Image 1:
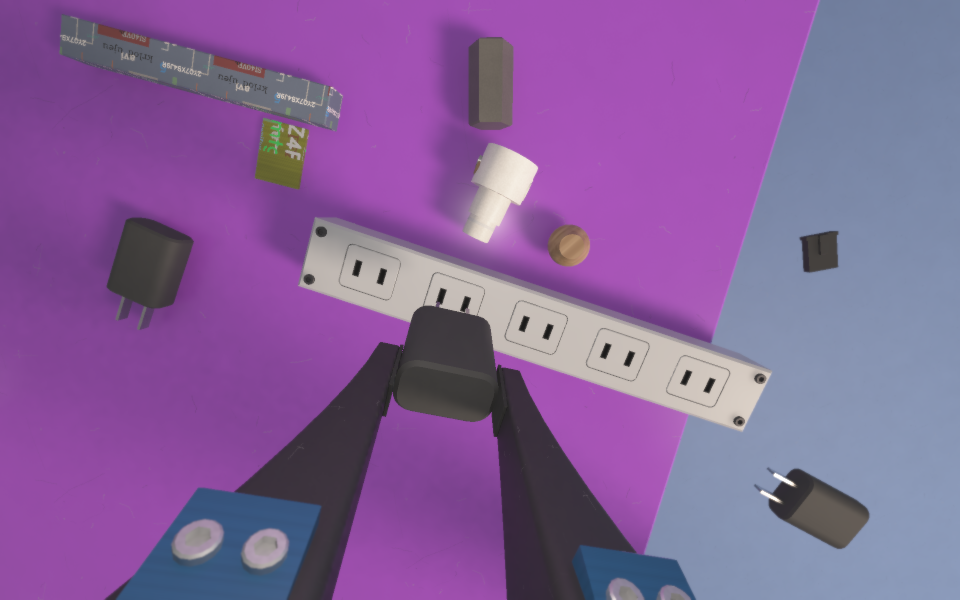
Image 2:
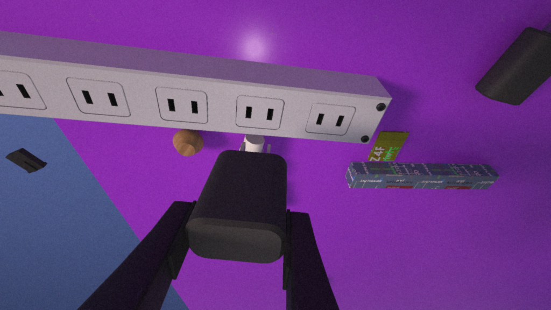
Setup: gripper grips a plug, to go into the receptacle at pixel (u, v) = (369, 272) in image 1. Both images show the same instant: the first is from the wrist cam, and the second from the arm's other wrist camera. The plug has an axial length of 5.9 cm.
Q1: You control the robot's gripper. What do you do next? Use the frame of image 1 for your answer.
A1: Tilt the plug's back end 3.5 deg left and 12.2 deg up in the image, pivoting on its leading end. Turn it 3.8 deg clockwise, as seen from its back end. Shift the plug 43.2 mm left and 12.9 mm up in the image. Then guide it straight in.
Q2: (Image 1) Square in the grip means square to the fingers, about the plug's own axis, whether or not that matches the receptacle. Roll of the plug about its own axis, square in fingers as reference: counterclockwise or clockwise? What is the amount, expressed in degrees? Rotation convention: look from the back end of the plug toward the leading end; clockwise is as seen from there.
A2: 0.0 deg
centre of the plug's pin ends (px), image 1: (451, 311)
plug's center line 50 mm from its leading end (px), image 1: (446, 377)
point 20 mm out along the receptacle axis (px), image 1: (356, 277)
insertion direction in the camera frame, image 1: [0.03, -0.19, 0.98]
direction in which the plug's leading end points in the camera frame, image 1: [-0.04, -0.39, 0.92]
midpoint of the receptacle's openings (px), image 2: (330, 120)
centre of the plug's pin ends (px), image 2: (256, 148)
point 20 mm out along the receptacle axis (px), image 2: (337, 140)
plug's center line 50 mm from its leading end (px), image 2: (239, 222)
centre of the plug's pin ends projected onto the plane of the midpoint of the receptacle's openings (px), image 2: (256, 115)
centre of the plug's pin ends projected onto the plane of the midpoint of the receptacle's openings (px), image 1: (457, 298)
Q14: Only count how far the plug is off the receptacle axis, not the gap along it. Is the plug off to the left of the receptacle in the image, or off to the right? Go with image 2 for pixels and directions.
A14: It's off to the left.
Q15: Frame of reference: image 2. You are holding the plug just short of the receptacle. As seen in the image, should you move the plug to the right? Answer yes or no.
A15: Yes
